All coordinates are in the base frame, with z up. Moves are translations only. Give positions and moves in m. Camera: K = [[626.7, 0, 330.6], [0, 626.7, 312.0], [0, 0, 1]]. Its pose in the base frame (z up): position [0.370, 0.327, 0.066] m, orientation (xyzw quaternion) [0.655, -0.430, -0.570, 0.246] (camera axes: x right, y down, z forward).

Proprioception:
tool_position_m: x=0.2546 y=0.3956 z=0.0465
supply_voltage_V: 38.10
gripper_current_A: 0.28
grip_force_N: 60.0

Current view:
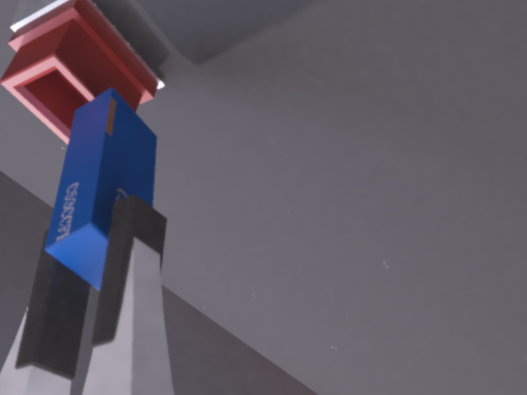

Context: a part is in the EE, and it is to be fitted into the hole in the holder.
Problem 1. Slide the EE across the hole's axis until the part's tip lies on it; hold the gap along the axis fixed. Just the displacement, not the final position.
x=0.0002 y=0.0128 z=0.0062
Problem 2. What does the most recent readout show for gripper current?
0.28 A
